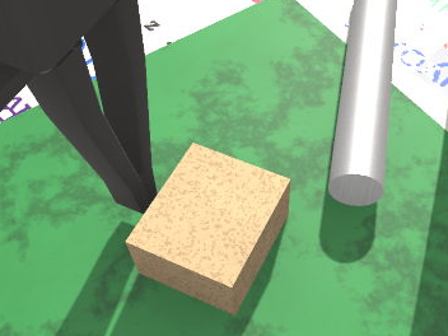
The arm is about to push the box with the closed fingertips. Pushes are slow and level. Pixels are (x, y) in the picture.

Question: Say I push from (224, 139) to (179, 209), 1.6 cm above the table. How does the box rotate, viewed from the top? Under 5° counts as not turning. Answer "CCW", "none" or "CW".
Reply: CCW
